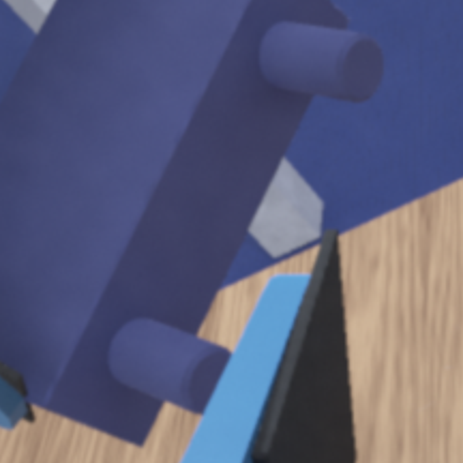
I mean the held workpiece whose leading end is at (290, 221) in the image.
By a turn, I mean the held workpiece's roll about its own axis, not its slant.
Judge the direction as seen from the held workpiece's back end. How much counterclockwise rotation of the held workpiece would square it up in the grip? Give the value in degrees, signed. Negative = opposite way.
15
